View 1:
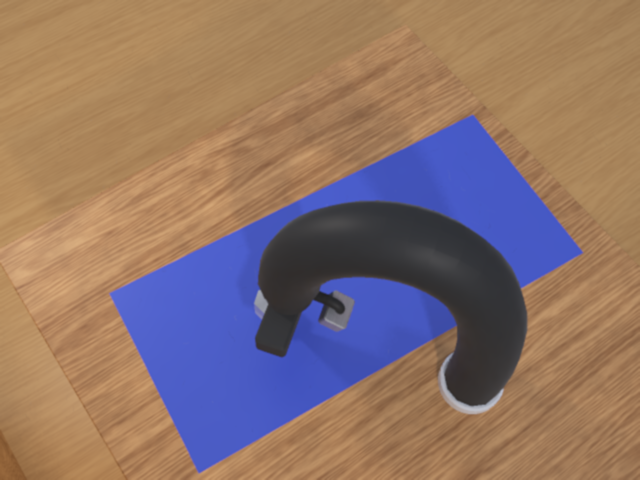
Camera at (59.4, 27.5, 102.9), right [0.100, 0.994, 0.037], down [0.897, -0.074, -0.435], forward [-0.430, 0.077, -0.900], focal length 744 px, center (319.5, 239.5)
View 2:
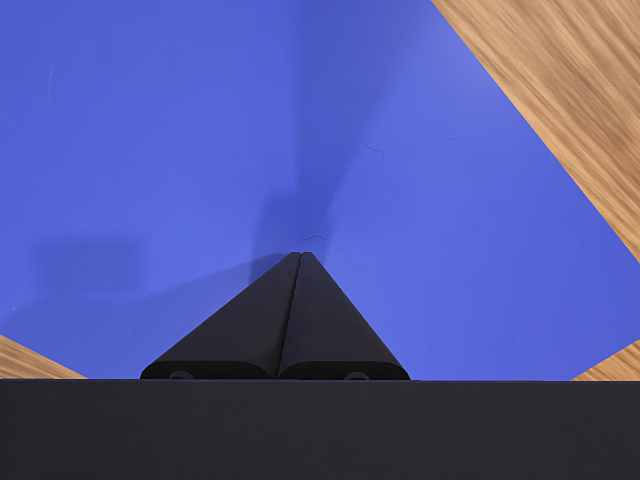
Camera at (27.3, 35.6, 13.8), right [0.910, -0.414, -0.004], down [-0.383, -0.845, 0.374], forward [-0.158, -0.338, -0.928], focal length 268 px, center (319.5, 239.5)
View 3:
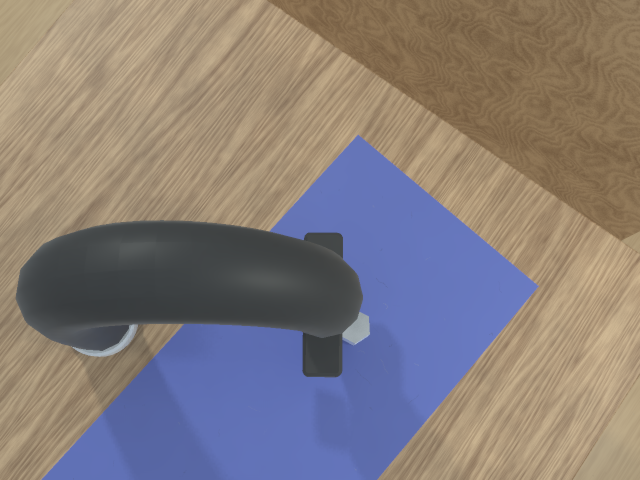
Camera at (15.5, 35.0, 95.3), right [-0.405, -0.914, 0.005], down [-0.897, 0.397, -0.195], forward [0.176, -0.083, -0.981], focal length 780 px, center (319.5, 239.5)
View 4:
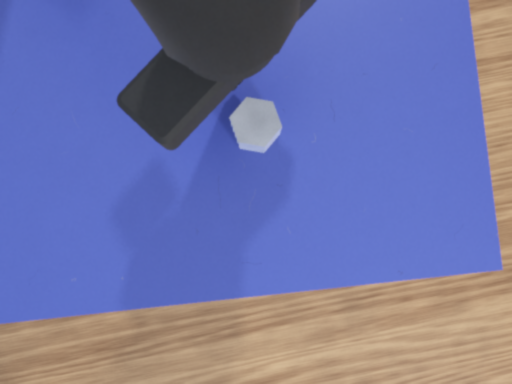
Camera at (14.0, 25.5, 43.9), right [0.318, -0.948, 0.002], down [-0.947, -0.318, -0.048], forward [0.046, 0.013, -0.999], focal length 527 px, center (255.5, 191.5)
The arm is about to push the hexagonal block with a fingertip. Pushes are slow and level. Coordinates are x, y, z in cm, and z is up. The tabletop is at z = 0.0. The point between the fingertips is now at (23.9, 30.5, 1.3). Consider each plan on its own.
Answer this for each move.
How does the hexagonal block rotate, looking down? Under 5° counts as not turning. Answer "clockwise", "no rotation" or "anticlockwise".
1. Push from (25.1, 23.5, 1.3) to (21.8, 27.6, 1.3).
anticlockwise
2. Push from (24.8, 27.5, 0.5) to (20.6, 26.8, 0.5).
clockwise
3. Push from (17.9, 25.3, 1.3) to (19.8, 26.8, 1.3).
no rotation
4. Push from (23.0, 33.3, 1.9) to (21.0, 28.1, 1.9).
no rotation
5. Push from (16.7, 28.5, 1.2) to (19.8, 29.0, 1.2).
clockwise
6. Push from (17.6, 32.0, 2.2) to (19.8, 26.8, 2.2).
anticlockwise
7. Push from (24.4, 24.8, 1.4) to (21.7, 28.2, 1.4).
anticlockwise
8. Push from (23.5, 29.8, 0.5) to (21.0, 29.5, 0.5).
anticlockwise
